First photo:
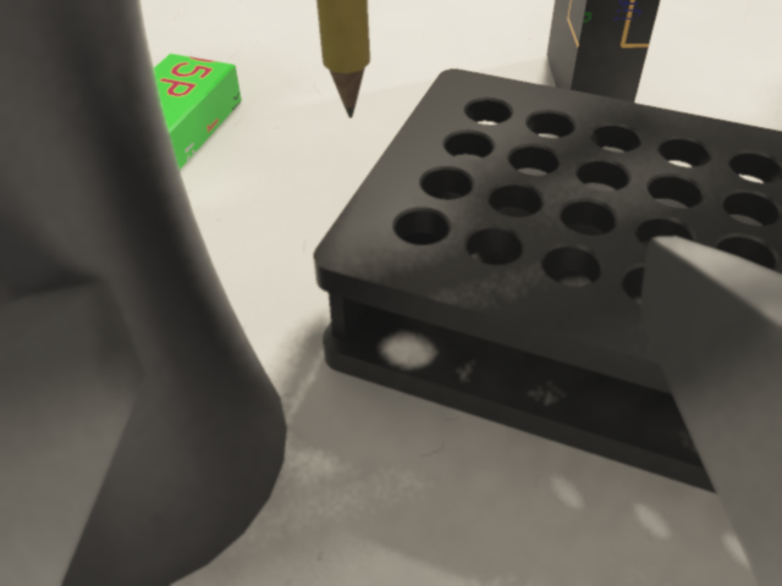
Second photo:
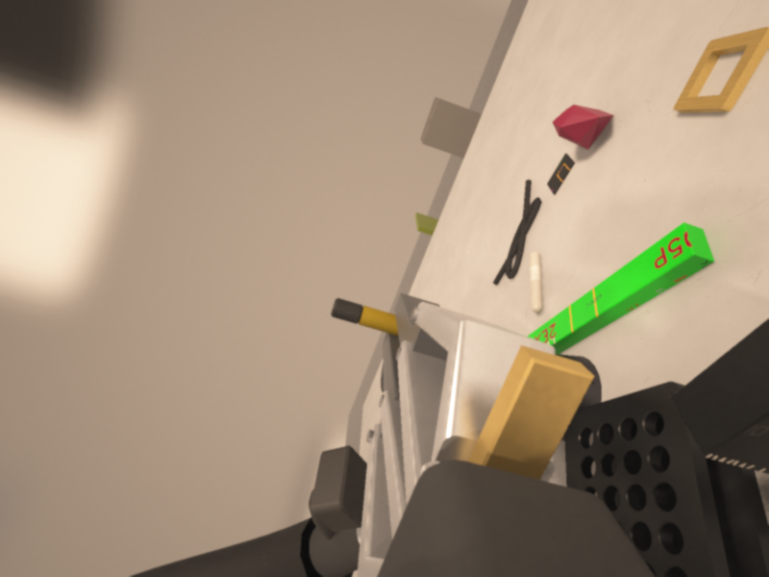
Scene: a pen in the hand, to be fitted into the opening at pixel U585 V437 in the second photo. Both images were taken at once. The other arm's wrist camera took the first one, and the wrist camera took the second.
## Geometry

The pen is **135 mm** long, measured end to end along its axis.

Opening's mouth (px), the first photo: [421, 225]
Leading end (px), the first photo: [350, 117]
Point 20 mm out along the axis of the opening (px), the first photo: [424, 133]
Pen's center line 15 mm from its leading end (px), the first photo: [345, 48]
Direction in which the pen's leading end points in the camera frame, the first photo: [0.03, 0.69, 0.72]
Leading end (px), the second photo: [594, 383]
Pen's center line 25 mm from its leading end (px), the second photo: [549, 369]
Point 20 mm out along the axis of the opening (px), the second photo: [550, 428]
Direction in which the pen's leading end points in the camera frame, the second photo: [0.95, 0.29, 0.12]
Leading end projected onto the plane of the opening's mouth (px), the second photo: [607, 386]
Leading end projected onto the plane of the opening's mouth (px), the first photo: [352, 147]
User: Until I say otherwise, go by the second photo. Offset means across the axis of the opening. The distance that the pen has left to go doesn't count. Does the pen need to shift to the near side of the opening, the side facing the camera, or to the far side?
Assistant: far
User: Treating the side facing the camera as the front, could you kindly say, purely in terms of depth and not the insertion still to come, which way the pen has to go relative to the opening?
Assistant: Toward the back
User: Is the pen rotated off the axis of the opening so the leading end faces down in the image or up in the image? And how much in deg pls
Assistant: 0 deg
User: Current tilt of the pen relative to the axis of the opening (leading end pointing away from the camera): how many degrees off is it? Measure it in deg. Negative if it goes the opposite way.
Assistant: -1
